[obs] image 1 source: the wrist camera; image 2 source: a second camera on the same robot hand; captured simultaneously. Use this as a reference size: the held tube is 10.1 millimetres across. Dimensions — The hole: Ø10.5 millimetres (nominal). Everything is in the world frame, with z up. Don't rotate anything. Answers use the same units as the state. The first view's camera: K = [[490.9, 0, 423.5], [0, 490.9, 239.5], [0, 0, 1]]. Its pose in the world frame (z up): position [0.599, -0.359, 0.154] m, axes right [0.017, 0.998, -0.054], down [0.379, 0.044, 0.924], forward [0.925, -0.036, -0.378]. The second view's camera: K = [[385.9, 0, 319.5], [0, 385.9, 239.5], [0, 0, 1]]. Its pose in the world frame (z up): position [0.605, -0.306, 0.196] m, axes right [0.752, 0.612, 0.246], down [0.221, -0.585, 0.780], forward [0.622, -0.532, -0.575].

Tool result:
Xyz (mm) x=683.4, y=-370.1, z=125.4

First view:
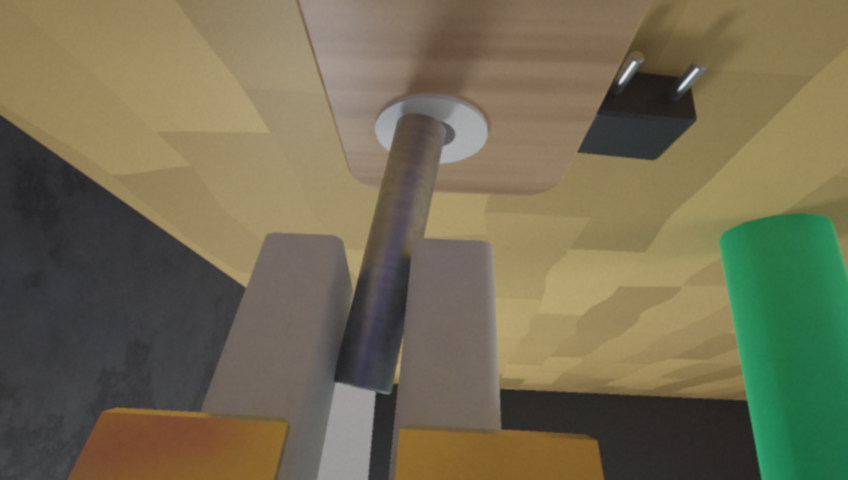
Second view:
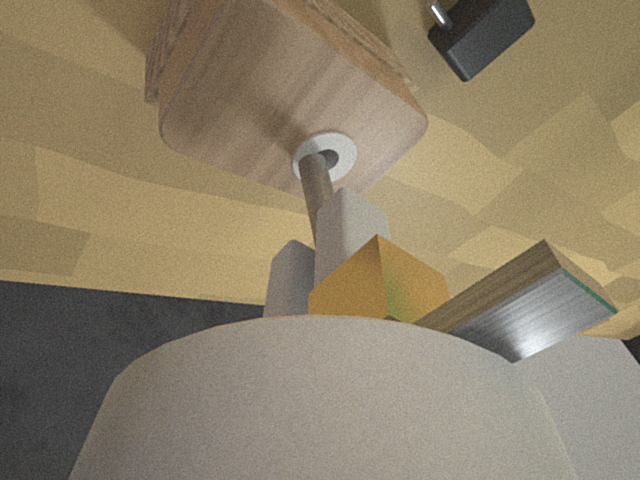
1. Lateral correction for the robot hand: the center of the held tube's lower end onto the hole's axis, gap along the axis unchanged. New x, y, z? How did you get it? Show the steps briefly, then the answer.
Now at x=683.4, y=-370.1, z=125.4
Move by x=5.7, y=1.9, z=0.0
x: 683.4 + 5.7 = 689.1
y: -370.1 + 1.9 = -368.2
z: 125.4 + 0.0 = 125.4
Final answer: x=689.1, y=-368.2, z=125.4
